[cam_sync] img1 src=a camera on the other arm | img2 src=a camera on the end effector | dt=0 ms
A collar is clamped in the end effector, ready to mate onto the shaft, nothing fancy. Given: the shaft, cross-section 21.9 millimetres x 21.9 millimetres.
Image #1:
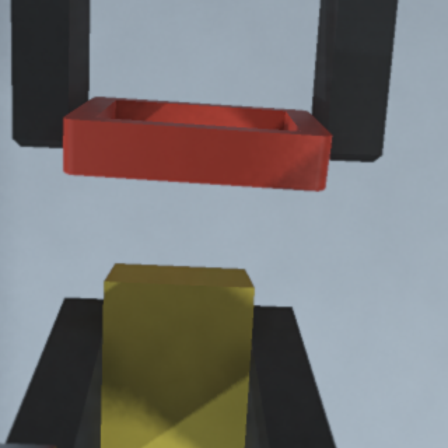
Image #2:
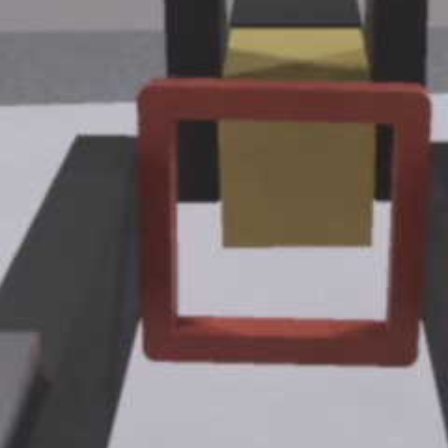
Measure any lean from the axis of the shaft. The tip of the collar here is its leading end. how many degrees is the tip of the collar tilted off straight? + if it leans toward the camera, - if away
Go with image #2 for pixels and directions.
-8°
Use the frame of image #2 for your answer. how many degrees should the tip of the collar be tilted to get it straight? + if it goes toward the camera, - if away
+8°
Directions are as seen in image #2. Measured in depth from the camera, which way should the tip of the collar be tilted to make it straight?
Toward the camera
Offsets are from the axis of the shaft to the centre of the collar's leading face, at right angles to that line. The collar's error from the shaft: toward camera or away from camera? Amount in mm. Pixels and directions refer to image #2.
Toward camera, 1 mm.
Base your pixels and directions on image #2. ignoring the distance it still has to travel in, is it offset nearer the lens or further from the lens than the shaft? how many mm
nearer the lens, 1 mm
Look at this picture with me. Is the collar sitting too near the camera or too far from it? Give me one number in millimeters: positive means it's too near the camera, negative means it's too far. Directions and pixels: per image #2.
+1 mm
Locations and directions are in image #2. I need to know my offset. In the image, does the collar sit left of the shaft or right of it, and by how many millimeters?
Left of it, 2 mm
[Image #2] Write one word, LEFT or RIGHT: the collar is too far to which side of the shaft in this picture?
LEFT
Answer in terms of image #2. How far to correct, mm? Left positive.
-2 mm
